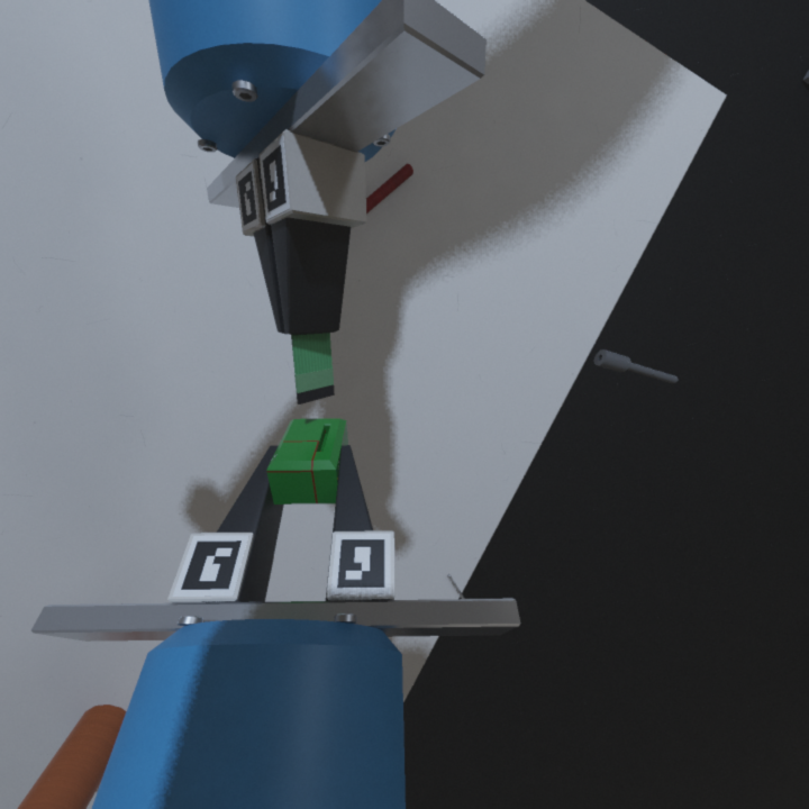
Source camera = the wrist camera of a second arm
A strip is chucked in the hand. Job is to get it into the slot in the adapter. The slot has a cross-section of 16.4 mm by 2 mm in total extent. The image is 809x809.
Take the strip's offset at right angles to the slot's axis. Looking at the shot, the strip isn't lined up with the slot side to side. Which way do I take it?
Right
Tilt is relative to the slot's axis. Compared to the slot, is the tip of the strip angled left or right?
Left.
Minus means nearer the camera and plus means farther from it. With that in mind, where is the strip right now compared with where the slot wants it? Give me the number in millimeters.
+9.8 mm
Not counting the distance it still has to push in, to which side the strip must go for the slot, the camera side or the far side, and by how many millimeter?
To the camera side, 9.8 mm.
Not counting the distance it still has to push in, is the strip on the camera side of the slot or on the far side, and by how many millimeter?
On the far side, 9.8 mm.
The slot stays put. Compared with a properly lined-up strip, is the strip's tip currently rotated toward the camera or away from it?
The tip is rotated 12° toward the camera.
